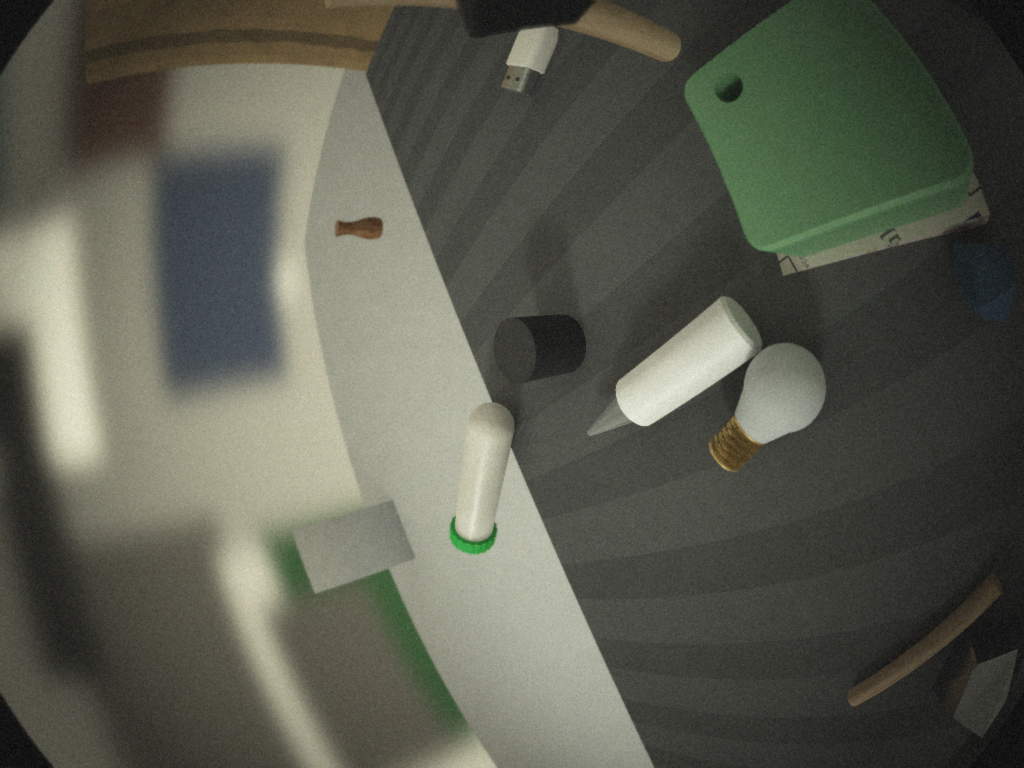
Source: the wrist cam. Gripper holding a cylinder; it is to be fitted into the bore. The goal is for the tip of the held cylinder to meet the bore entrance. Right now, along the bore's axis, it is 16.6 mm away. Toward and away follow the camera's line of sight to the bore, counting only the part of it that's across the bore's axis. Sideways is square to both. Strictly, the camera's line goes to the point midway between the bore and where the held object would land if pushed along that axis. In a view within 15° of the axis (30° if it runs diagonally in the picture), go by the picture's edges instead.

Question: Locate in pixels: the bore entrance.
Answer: [728, 87]
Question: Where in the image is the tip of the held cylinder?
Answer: [665, 45]
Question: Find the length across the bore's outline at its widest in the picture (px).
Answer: 30
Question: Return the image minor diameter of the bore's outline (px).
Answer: 28
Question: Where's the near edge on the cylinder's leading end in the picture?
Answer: [679, 52]
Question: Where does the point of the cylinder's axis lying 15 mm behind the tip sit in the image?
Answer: [614, 24]
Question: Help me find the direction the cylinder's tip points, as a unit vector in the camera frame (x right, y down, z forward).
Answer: [0.85, -0.31, 0.43]
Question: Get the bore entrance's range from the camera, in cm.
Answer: 9.6 cm
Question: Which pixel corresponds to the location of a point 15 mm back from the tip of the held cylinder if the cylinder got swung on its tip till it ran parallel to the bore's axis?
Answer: [608, 20]
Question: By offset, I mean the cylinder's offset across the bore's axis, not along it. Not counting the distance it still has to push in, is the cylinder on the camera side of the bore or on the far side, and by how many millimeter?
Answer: On the far side, 5.9 mm.
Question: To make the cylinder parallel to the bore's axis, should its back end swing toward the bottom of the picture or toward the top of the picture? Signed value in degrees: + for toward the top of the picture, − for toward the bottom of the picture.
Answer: 1.0
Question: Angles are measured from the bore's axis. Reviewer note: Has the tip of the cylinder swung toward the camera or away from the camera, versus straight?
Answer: The tip has swung 7.7° away from the camera.
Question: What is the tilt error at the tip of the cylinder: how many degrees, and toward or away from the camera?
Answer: 7.7° away from the camera
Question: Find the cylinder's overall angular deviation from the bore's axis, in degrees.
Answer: 7.8
